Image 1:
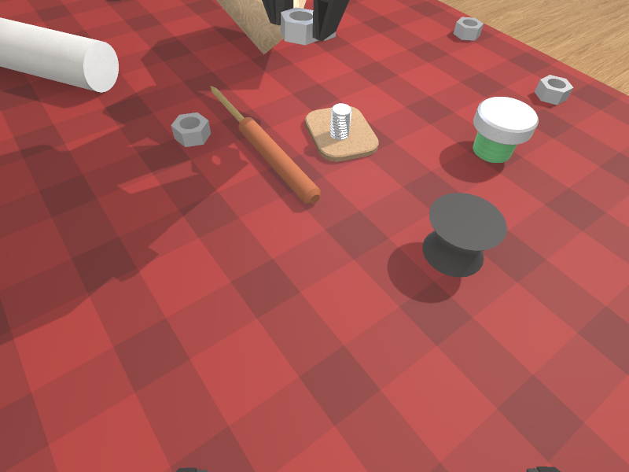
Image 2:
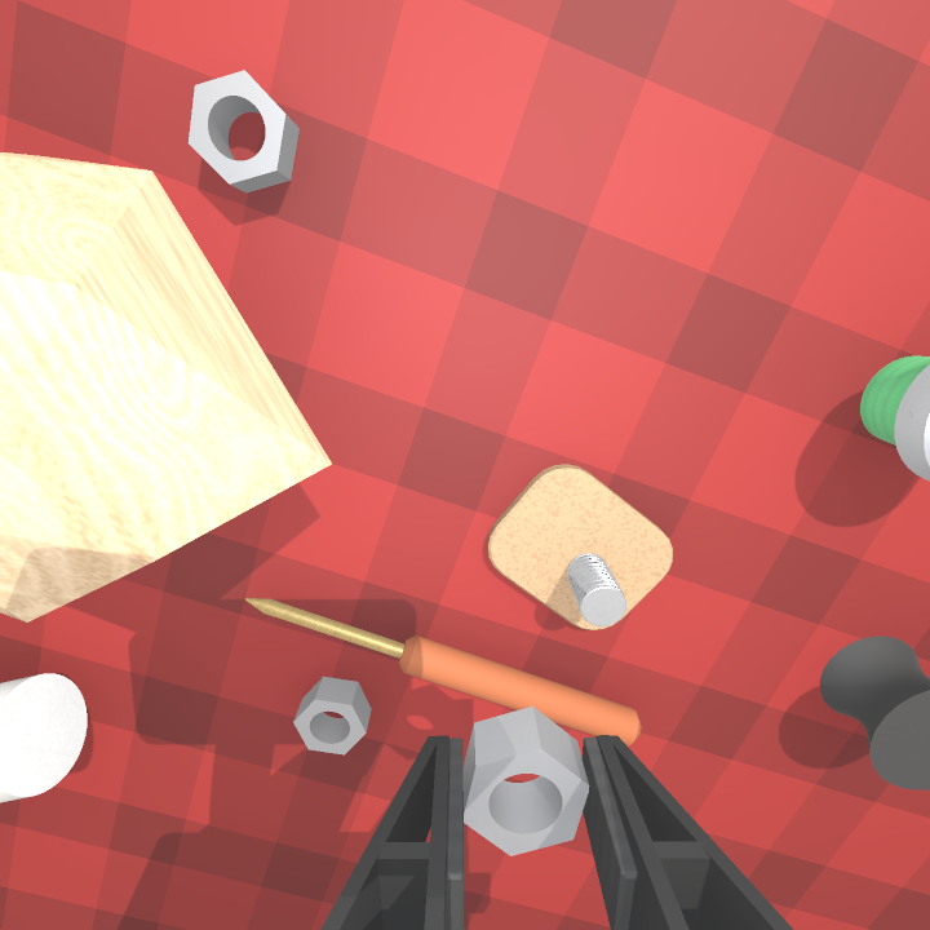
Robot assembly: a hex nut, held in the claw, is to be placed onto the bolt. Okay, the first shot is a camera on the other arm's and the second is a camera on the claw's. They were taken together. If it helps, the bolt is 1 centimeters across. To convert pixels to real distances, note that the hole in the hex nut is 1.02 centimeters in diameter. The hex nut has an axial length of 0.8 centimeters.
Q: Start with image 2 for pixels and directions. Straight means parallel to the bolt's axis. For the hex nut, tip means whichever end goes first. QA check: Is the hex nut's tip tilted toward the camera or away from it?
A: The tip is tilted 3° away from the camera.
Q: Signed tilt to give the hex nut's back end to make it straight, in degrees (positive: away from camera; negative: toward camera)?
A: +3°
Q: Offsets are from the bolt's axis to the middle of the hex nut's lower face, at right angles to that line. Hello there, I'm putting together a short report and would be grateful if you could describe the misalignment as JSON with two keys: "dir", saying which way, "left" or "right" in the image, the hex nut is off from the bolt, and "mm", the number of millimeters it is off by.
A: {"dir": "left", "mm": 21.7}
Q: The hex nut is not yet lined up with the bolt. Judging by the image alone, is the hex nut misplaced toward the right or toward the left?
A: Toward the left
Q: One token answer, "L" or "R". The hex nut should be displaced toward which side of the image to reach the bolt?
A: R
